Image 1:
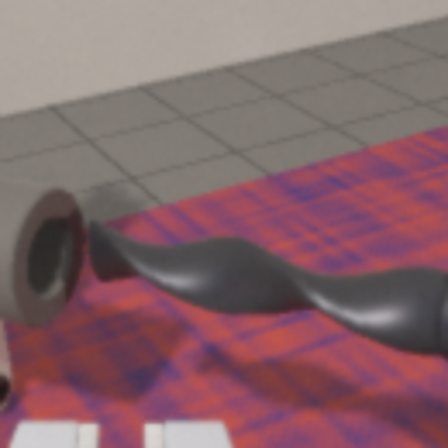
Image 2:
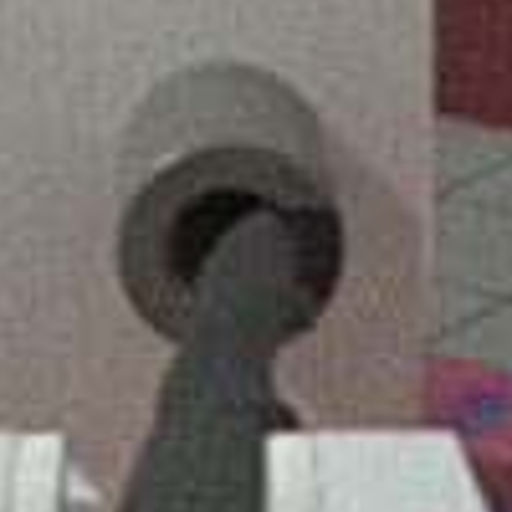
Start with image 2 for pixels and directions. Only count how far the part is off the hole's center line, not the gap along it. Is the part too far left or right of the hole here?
right

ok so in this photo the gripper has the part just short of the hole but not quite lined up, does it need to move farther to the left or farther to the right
farther to the left

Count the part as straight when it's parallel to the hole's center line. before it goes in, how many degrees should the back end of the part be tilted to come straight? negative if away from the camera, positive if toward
-5°

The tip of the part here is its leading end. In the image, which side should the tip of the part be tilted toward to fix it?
Left

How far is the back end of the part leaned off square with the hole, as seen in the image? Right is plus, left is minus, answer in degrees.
-6°
